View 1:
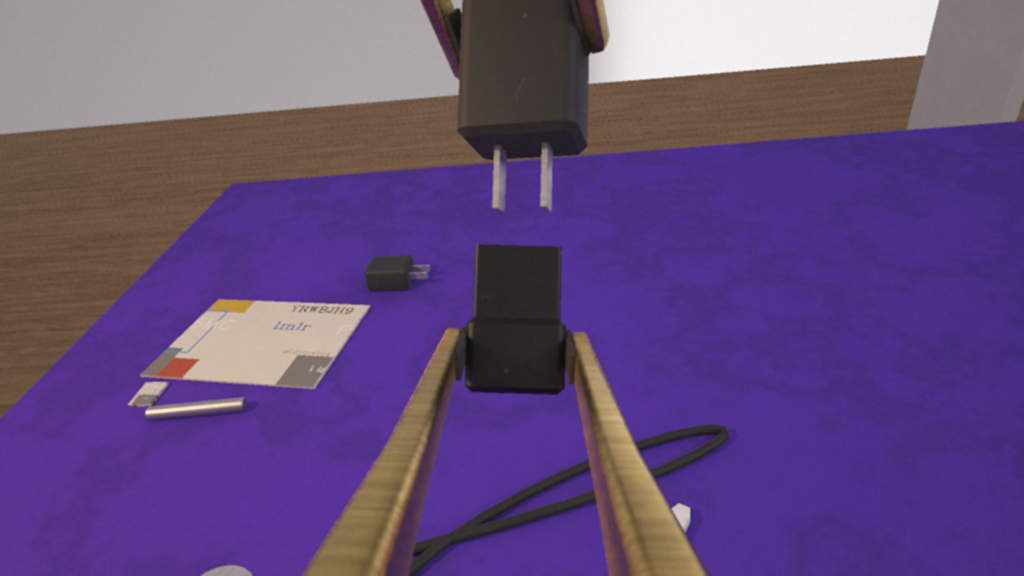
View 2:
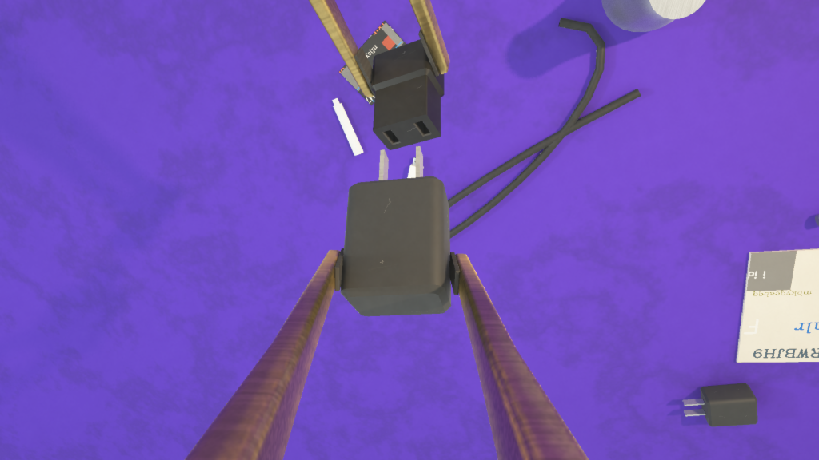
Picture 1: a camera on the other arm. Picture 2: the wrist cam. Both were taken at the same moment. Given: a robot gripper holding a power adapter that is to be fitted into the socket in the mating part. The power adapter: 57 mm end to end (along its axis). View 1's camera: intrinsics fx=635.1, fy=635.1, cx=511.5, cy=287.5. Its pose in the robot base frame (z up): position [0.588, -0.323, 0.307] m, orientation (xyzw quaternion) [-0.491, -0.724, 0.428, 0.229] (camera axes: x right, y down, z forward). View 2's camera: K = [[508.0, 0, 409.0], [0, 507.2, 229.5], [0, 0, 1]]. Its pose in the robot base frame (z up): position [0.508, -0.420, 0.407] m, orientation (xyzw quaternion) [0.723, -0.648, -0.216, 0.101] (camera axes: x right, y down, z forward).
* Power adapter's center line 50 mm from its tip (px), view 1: [527, 28]
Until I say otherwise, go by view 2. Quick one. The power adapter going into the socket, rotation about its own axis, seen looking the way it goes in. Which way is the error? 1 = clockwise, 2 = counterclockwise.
1
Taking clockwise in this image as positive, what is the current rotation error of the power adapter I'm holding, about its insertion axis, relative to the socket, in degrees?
+15°
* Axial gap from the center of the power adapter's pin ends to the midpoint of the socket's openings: 10 mm
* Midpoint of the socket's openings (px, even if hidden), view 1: [518, 249]
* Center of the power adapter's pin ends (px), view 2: [401, 152]
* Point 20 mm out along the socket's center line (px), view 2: [405, 179]
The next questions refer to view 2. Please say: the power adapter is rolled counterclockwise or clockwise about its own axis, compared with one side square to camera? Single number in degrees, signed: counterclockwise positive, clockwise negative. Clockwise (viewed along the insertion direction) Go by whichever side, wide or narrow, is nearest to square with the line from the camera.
+13
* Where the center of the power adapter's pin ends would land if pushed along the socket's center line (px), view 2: [402, 129]
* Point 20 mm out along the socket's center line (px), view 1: [520, 175]
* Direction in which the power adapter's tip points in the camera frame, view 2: [0.02, -0.90, 0.45]
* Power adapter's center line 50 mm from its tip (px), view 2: [397, 285]
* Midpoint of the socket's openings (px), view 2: [407, 133]
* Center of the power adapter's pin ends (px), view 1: [522, 210]
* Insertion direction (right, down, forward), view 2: [0.02, -0.90, 0.45]
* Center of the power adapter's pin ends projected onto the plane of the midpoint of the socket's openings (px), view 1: [520, 248]
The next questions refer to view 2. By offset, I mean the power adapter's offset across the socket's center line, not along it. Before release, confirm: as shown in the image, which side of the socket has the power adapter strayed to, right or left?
Left
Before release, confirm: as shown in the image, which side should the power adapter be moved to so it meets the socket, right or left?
Right
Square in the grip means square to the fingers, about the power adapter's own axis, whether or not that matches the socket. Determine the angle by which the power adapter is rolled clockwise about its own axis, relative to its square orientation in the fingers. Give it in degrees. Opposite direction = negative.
-13
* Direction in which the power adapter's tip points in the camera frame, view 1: [-0.03, 0.99, -0.11]
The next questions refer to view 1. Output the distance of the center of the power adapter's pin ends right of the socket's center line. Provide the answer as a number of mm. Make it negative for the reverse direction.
+1
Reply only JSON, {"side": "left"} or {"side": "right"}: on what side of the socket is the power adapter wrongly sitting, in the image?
{"side": "right"}
